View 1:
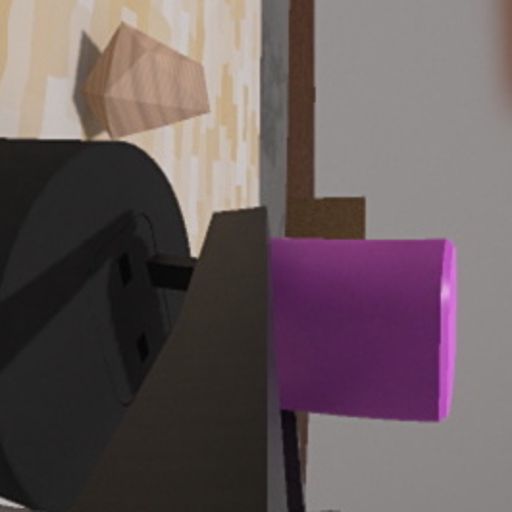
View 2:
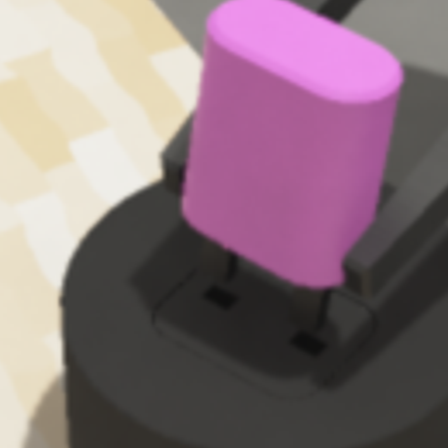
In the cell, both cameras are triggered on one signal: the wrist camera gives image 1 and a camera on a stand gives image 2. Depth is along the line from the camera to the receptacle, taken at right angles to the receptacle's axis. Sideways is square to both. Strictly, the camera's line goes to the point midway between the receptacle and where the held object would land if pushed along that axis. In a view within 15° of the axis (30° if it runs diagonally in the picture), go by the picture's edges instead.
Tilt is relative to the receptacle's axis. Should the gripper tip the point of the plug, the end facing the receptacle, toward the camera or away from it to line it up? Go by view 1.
Toward the camera
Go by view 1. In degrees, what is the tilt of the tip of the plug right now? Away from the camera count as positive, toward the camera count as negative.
+8°
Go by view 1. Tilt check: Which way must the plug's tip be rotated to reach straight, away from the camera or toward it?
The tip must be rotated 8° toward the camera.
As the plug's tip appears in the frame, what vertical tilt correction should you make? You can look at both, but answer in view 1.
Tip tilted down
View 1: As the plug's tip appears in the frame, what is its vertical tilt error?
Tip tilted up
